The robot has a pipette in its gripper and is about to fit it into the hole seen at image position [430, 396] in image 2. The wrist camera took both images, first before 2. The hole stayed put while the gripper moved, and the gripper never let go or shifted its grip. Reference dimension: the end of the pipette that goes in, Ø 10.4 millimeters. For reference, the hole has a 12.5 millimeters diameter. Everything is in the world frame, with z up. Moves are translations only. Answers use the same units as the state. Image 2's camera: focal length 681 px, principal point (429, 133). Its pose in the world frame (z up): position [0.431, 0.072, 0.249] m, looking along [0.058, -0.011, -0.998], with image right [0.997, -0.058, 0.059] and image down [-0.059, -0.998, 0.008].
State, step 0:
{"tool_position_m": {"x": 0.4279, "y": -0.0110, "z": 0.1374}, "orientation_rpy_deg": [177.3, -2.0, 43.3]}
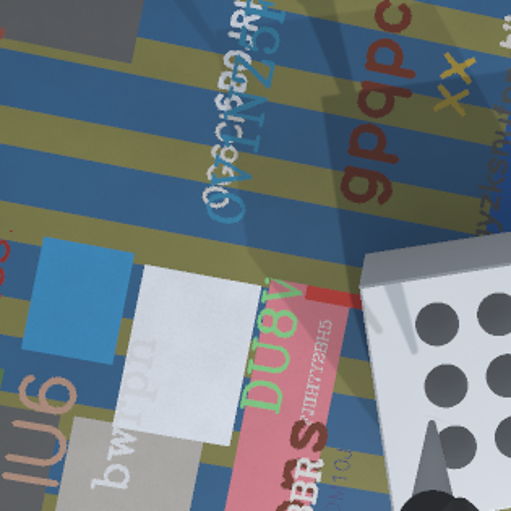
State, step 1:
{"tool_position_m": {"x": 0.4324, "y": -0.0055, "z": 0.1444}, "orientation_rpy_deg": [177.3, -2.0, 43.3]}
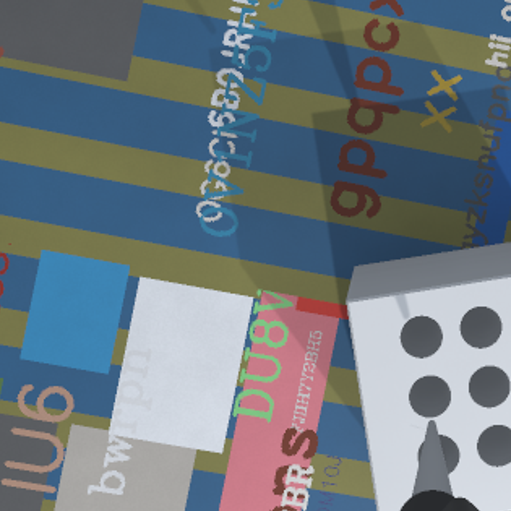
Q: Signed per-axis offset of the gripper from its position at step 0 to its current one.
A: {"x": 0.0045, "y": 0.0055, "z": 0.0070}
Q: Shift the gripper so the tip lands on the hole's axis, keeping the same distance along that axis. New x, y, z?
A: {"x": 0.4331, "y": -0.0064, "z": 0.1444}
